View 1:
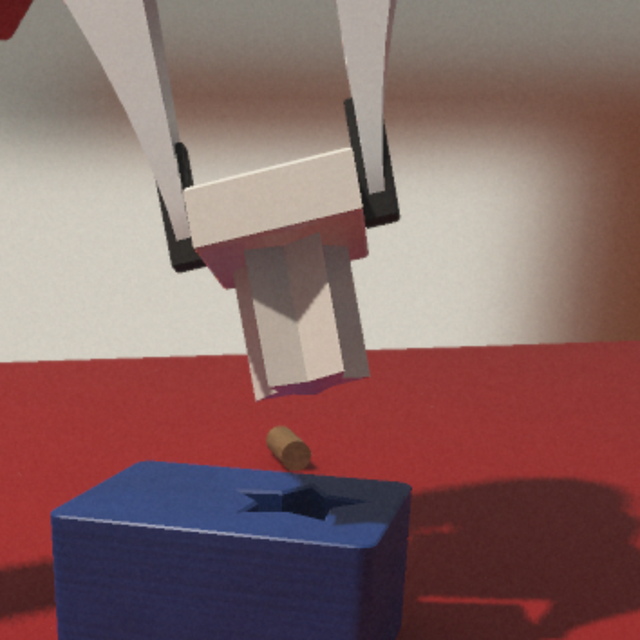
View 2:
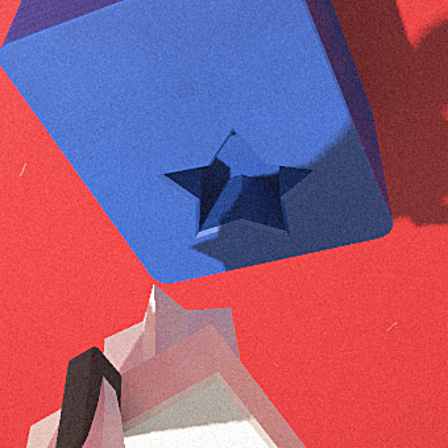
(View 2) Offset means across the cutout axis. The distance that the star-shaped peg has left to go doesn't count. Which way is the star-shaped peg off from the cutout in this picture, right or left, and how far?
Left, 14.8 mm
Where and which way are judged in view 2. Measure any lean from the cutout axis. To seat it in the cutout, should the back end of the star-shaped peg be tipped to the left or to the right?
left
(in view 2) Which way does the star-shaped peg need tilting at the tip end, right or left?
Right
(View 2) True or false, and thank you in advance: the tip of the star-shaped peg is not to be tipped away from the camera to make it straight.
True
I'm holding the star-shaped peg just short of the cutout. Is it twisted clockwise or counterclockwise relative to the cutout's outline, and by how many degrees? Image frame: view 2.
Counterclockwise, 9.4 degrees.
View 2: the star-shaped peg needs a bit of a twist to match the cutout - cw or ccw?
cw
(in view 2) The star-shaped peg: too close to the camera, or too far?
Too far
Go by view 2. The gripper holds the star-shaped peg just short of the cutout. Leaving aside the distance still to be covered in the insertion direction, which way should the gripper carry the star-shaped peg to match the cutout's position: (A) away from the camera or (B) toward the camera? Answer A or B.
B
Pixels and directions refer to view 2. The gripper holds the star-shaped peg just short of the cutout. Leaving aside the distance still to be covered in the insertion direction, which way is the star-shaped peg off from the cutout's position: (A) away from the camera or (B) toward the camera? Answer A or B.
A
